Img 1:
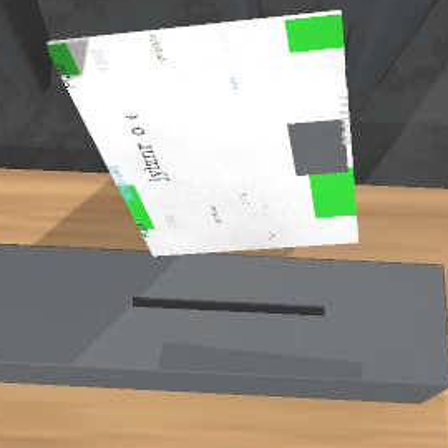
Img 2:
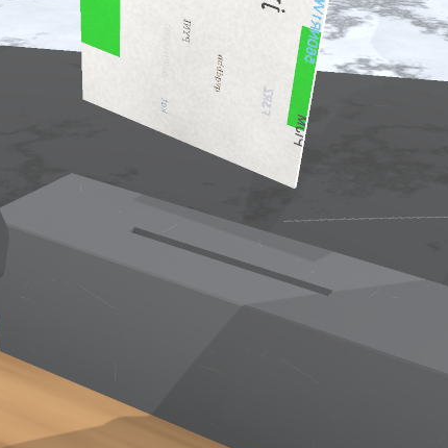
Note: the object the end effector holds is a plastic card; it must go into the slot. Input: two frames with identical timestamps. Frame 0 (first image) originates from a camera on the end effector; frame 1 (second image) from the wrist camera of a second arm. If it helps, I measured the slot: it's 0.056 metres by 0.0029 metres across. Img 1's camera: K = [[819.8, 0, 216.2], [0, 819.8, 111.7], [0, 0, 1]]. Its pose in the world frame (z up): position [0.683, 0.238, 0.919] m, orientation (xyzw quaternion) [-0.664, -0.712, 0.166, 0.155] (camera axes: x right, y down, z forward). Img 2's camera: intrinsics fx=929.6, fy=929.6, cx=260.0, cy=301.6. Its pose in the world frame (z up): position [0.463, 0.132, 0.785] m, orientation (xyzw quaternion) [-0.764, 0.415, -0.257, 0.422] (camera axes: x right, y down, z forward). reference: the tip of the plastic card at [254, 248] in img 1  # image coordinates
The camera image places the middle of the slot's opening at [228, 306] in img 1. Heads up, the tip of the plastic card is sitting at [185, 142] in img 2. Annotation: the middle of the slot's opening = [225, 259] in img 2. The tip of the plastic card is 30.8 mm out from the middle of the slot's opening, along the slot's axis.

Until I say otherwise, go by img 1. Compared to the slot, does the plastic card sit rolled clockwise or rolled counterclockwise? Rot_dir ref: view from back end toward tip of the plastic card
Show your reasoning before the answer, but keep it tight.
Across its tip, its midline runs from [158, 254] to [353, 241]
Matched to the slot, that would run from [158, 250] to [353, 246]
So it's rolled about 3° counterclockwise
So: Counterclockwise
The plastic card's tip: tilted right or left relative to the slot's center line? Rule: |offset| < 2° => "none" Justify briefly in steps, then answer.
Tip at [254, 248]
50 mm back along its center line: [222, 140]
If it were straight, that would be at [264, 177]
The difference has a component of 40.7 px left
At about 4.76 px/mm, that's 40.7 / 4.76 = 8.6 mm
Its back end leans asin(8.6 / 50) = 10° that way, so its tip points right
So: Right
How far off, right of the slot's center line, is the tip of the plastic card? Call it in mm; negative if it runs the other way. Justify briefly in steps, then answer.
Tip at [254, 248], slot at [228, 306]
Gap along the axis ≈ 30.8 mm
Pushed straight in, it lands at [249, 279]
Its miss has a component of 21.5 px right
Scale that way ≈ 3.41 px/mm
Offset = 21.5 / 3.41 = 6.3 mm
So: 6.3
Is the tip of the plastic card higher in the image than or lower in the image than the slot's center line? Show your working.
Tip at [254, 248], slot at [228, 306]
Gap along the axis ≈ 30.8 mm
Pushed straight in, it lands at [249, 279]
Its miss has a component of 27.2 px up in the image
Scale that way ≈ 3.39 px/mm
Offset = 27.2 / 3.39 = 8.0 mm
So: Higher
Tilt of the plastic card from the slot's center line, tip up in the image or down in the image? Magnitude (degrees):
10° down
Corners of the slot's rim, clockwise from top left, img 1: [133, 296], [325, 305], [325, 316], [132, 306]
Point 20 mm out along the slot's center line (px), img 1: [229, 289]
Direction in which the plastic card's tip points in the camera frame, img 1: [0.17, 0.59, 0.79]
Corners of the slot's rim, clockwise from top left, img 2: [127, 231], [134, 227], [333, 290], [327, 295]
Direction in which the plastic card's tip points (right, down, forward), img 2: [-0.11, 0.71, 0.70]
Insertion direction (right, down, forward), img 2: [-0.04, 0.86, 0.51]
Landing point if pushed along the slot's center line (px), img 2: [185, 266]
